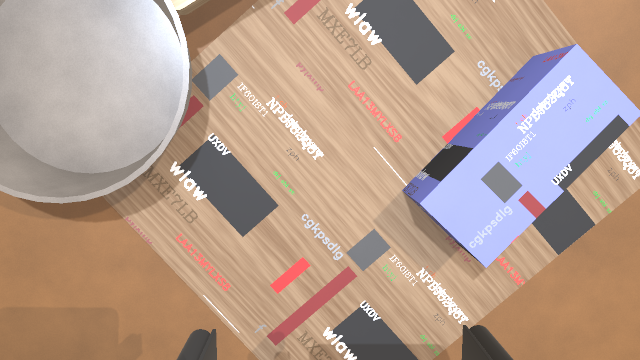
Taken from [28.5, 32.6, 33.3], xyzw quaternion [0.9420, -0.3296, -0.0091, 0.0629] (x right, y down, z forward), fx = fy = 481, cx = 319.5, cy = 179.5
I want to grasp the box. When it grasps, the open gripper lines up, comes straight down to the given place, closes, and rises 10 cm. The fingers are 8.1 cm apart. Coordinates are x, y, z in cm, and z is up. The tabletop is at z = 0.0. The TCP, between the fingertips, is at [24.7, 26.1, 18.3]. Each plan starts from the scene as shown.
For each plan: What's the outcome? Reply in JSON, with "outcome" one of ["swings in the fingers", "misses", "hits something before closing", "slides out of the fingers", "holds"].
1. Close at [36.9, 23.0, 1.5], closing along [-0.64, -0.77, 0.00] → {"outcome": "hits something before closing"}
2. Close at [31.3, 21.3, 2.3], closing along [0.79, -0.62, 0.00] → {"outcome": "slides out of the fingers"}
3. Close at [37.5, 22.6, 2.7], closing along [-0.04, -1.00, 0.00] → {"outcome": "holds"}
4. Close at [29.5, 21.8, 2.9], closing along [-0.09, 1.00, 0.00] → {"outcome": "misses"}
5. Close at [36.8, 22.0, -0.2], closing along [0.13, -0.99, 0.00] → {"outcome": "hits something before closing"}
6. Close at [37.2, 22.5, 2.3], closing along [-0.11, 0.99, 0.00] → {"outcome": "holds"}
